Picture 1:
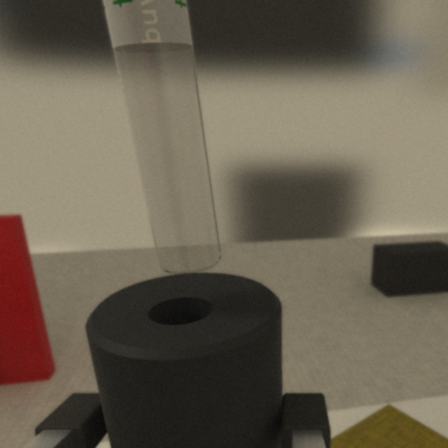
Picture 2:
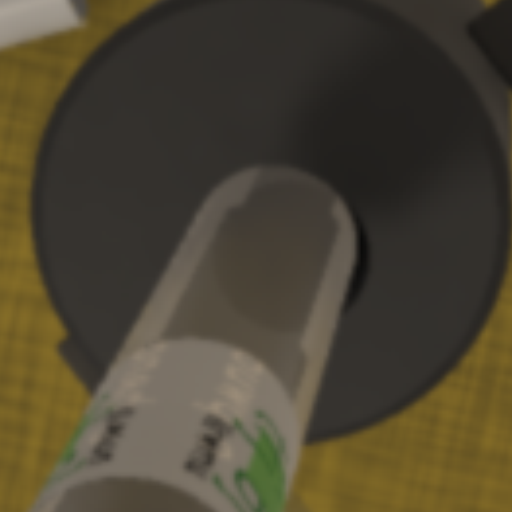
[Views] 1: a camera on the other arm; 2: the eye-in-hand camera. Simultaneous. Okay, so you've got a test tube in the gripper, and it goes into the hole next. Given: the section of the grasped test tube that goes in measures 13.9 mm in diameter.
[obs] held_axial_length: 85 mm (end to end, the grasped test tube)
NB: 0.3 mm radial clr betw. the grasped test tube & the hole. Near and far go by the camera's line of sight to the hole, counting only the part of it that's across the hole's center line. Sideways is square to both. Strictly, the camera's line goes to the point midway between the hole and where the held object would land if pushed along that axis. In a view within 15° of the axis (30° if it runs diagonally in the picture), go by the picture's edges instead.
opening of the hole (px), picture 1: (181, 310)
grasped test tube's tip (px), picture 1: (191, 263)
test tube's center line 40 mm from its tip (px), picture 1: (156, 61)
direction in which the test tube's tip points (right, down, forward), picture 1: [0.06, 0.91, 0.42]
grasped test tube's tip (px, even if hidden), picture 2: (276, 239)
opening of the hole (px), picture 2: (291, 257)
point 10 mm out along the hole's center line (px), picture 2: (279, 285)
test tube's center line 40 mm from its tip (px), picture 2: (199, 424)
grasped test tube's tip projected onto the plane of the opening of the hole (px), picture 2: (289, 212)
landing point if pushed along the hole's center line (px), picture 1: (195, 303)
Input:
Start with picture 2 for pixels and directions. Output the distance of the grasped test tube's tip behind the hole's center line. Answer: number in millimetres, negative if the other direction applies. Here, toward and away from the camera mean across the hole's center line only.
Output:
-3.8
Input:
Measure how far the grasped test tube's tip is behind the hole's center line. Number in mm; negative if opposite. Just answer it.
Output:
-3.8
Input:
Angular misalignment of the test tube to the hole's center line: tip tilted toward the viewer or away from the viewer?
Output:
toward
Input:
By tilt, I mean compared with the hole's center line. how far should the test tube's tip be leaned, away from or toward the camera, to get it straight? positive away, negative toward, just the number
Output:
+4°
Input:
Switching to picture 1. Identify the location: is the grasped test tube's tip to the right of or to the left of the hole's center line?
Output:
right
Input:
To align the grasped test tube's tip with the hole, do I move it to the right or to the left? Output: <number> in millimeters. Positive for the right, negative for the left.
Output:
-3.3
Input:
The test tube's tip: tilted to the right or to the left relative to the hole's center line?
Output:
right
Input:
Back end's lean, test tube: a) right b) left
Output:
b
